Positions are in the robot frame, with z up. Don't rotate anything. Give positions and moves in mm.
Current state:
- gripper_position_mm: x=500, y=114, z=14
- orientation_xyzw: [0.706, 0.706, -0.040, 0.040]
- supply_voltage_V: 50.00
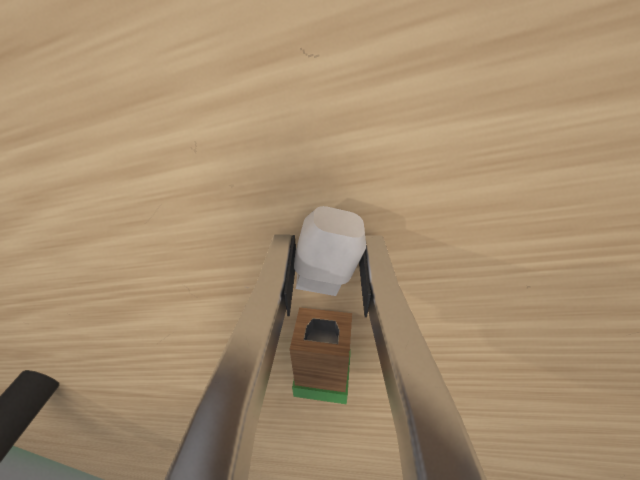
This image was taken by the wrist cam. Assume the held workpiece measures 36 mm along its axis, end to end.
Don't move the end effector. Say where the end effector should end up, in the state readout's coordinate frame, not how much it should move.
x=500, y=114, z=14
